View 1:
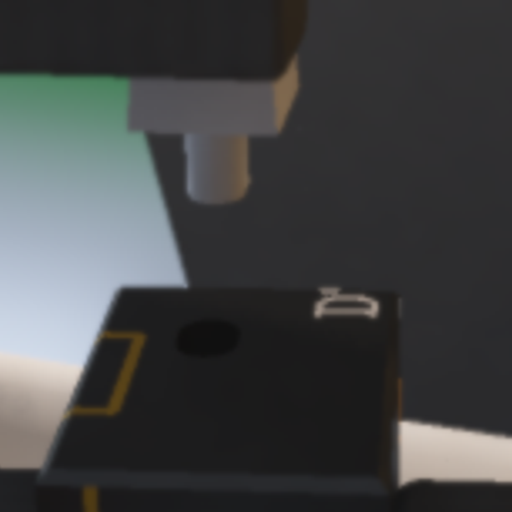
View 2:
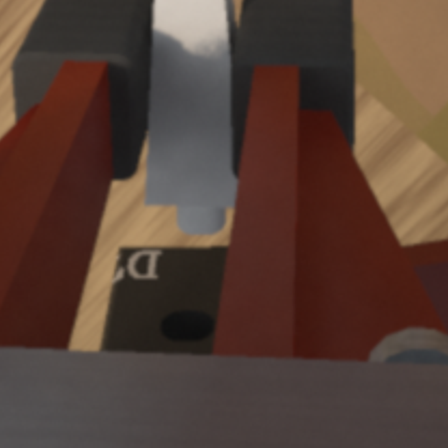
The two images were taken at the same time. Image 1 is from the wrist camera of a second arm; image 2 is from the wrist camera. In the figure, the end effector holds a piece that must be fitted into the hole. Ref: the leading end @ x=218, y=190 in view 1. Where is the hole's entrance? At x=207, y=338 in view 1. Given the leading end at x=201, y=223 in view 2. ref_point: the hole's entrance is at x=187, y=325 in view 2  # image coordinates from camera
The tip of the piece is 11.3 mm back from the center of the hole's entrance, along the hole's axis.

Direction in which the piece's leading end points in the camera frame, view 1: [0.02, 0.94, 0.33]
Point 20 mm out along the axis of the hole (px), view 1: x=197, y=50
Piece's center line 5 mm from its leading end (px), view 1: x=216, y=115
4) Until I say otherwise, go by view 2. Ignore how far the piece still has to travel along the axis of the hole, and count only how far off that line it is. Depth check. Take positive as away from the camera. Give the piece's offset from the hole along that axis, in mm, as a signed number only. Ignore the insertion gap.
+1.1
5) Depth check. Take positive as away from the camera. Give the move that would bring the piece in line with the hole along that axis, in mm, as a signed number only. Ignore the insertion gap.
-1.1
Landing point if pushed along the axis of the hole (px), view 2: x=204, y=316
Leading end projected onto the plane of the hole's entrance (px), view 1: x=224, y=349
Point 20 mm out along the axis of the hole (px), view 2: x=182, y=155
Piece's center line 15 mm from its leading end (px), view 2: x=197, y=91
